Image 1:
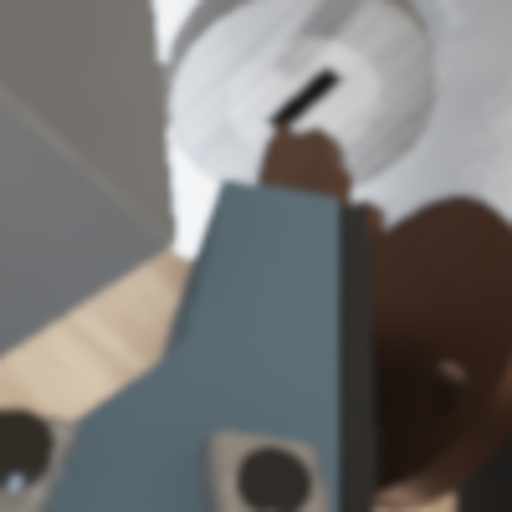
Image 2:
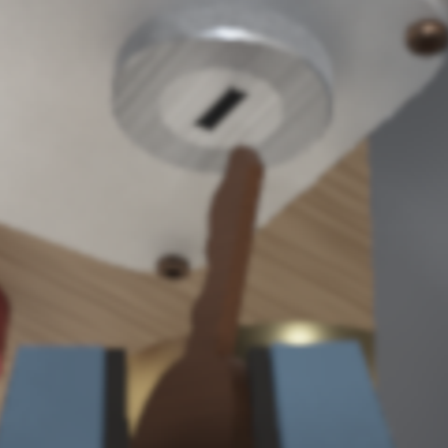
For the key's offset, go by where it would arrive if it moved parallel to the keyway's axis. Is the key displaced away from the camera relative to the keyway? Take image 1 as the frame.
No

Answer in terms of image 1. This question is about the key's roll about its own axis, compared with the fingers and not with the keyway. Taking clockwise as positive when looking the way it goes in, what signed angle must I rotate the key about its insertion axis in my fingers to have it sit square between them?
-28°

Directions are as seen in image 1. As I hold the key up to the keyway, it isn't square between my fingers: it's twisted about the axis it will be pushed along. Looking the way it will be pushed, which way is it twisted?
Clockwise

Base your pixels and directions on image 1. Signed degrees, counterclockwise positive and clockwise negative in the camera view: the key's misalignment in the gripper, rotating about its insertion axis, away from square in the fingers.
-28°

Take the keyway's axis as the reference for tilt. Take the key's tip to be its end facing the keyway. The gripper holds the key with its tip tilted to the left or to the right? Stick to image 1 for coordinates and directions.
The tip is tilted to the left.

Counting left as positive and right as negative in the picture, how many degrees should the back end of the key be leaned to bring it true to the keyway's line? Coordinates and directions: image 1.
12°

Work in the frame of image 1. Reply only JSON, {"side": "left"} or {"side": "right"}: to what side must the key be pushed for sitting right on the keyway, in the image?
{"side": "right"}

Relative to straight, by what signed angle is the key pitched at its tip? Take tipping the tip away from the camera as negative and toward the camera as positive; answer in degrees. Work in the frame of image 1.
-10°

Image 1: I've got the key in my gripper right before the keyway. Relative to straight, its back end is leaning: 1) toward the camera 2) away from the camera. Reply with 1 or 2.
1
